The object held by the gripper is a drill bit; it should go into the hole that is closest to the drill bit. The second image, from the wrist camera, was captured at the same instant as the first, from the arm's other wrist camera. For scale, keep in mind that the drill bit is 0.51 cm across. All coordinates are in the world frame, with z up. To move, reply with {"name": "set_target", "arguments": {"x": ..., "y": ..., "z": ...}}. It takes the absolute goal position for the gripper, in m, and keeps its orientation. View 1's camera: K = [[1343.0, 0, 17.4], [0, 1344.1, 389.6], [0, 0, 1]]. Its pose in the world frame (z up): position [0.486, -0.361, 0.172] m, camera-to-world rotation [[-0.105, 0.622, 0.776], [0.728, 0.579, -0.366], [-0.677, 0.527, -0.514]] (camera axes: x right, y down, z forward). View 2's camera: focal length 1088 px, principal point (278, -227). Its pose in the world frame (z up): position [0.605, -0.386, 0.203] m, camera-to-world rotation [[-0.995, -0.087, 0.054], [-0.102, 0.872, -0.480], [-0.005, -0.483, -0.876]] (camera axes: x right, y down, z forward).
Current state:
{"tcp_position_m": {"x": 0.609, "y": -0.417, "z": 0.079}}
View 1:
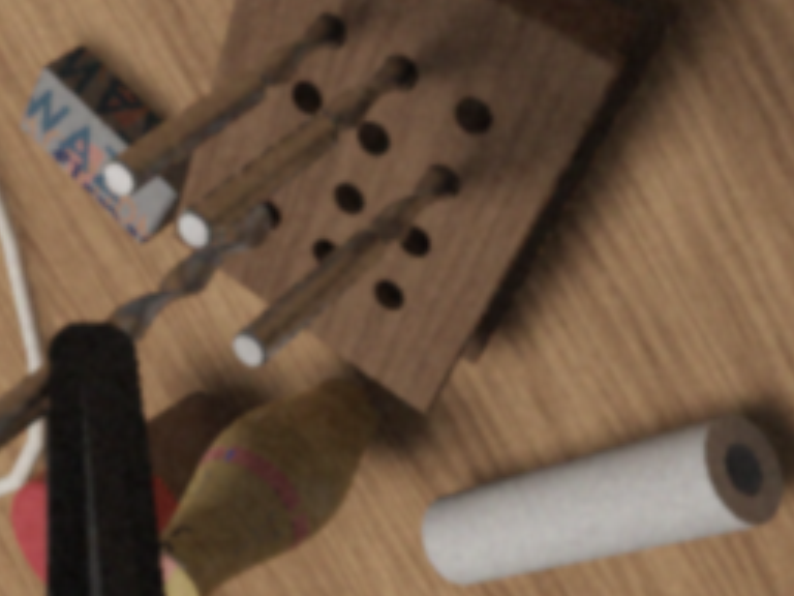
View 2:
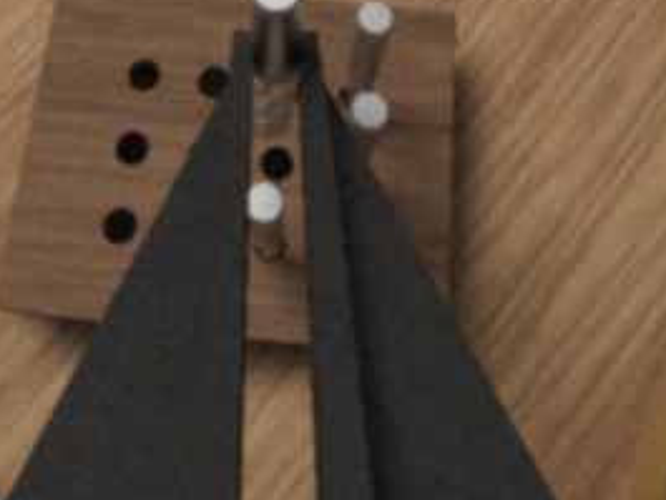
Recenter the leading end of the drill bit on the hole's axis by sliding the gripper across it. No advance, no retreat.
{"name": "set_target", "arguments": {"x": 0.609, "y": -0.416, "z": 0.079}}

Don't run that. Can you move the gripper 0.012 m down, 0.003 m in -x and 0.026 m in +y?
{"name": "set_target", "arguments": {"x": 0.606, "y": -0.391, "z": 0.067}}
